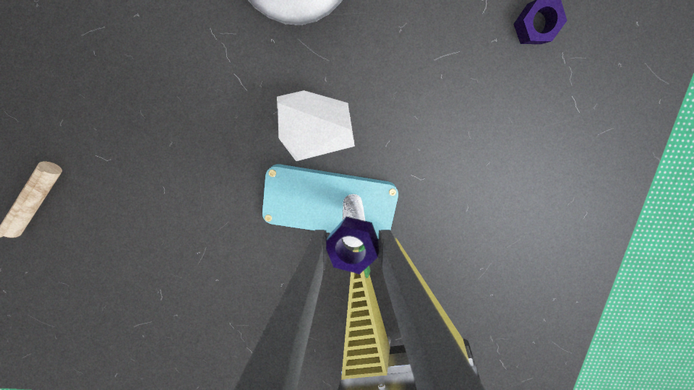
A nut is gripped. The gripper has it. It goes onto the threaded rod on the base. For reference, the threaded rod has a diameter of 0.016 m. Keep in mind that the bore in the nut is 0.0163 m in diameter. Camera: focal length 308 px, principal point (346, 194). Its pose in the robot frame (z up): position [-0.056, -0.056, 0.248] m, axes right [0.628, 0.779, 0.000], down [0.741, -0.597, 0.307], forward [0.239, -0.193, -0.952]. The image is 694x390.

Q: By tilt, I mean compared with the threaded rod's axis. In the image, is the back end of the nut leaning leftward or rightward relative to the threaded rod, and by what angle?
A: Leftward, 13°

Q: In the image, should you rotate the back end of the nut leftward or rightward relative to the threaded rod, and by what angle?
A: Rightward, 13°

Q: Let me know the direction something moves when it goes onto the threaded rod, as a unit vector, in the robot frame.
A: [0.00, 0.00, -1.00]

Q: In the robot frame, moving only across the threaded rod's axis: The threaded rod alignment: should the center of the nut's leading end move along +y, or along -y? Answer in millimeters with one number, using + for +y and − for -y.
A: -3

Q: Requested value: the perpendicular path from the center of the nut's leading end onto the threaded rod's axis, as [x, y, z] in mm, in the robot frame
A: [4.0, -3.4, 0.0]

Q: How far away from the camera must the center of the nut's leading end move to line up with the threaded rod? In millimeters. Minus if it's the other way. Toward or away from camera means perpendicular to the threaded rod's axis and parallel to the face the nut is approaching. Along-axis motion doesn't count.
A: 5

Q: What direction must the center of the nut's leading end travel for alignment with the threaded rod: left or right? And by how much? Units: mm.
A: 0 mm

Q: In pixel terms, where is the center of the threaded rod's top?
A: (354, 236)

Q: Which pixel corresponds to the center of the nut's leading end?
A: (355, 239)

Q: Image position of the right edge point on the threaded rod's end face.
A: (366, 235)

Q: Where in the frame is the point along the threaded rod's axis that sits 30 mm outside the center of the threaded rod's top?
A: (355, 261)

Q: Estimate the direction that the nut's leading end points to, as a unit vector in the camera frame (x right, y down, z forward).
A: [0.22, -0.31, 0.93]

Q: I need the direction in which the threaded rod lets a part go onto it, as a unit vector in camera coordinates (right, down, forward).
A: [0.00, -0.31, 0.95]

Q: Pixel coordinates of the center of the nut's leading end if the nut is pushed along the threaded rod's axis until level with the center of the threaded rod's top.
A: (354, 228)

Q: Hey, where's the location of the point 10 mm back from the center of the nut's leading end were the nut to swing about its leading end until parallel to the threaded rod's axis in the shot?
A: (355, 247)
